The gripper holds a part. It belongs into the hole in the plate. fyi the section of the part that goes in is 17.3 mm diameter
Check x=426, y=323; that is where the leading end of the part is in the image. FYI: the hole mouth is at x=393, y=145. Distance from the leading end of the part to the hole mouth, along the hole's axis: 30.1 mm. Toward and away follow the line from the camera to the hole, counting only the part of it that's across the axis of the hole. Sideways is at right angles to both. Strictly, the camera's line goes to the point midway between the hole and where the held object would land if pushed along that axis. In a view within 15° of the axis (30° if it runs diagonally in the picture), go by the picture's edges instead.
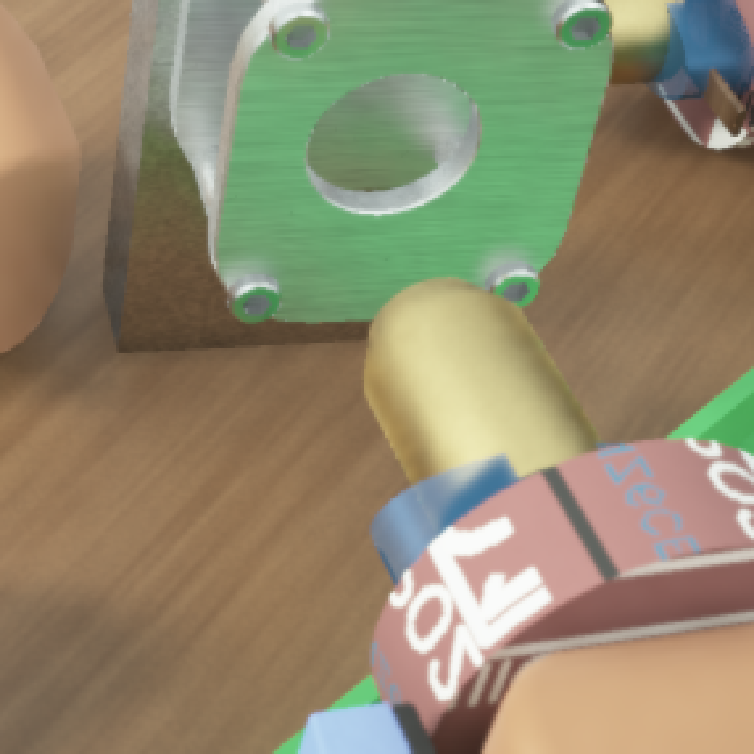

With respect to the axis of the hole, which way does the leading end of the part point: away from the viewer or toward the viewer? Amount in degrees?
3° toward
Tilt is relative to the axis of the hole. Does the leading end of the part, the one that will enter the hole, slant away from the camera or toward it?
toward
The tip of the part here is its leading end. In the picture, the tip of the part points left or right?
left
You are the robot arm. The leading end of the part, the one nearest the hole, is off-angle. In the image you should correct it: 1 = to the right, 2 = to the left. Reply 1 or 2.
1
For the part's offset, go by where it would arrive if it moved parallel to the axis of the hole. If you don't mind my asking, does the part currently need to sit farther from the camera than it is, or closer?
farther
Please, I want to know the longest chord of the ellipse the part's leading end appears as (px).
123
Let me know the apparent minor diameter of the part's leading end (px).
78
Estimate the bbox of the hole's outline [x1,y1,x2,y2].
[307, 75, 479, 212]
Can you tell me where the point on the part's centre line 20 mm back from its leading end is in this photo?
x=510, y=471
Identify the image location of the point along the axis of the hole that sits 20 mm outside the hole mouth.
x=443, y=267
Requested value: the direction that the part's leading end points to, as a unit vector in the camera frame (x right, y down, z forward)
[-0.26, -0.61, 0.75]
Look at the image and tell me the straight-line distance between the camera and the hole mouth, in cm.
24.5 cm
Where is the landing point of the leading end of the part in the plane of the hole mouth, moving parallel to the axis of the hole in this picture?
x=351, y=132
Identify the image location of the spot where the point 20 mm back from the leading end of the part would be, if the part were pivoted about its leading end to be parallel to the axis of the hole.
x=485, y=474
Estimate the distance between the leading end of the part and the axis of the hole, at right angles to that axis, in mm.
6
